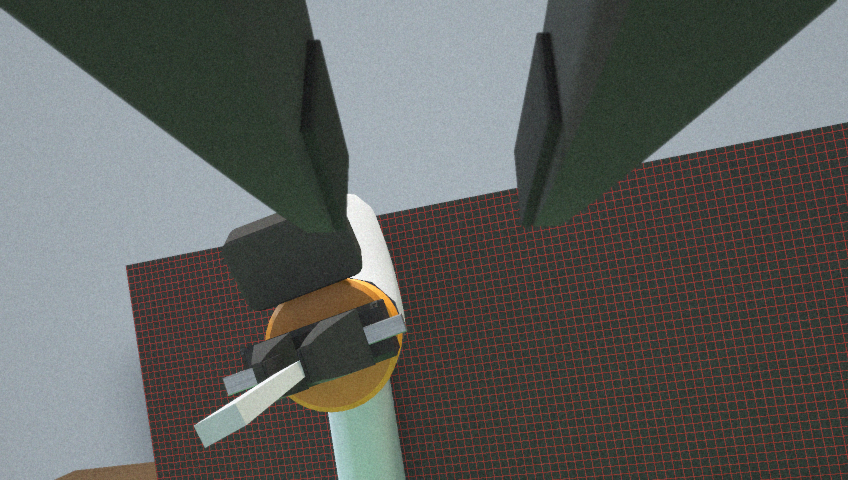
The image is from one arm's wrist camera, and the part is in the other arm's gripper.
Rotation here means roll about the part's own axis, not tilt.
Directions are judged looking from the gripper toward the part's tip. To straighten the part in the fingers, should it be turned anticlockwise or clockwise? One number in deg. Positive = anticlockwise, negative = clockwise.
9
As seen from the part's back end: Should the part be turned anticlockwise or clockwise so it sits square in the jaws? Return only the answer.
anticlockwise
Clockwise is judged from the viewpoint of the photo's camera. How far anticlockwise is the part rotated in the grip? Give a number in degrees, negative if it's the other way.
9
